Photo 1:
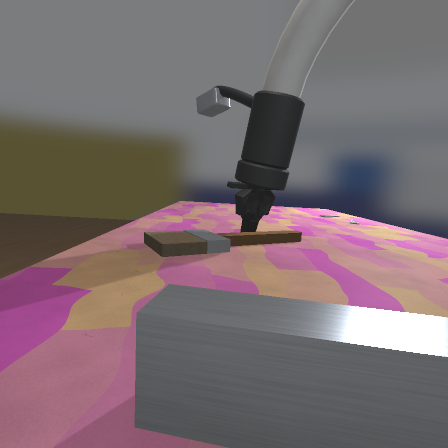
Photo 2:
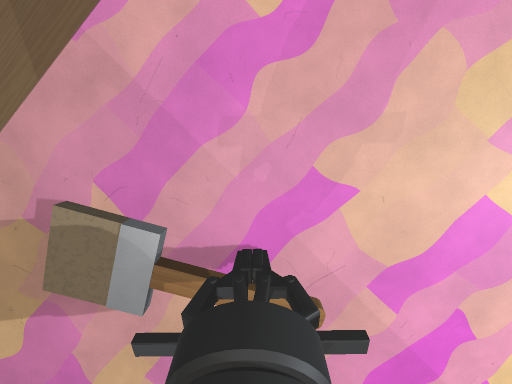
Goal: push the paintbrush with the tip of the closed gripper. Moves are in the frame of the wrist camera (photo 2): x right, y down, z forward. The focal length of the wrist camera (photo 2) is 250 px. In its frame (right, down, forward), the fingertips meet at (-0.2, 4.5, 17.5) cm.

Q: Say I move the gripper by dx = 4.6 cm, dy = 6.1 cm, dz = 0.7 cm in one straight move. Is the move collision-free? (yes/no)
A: no

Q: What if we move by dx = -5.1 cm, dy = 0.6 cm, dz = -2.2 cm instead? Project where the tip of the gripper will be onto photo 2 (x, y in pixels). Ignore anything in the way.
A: (168, 274)

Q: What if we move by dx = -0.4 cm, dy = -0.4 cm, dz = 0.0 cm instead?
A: (246, 250)
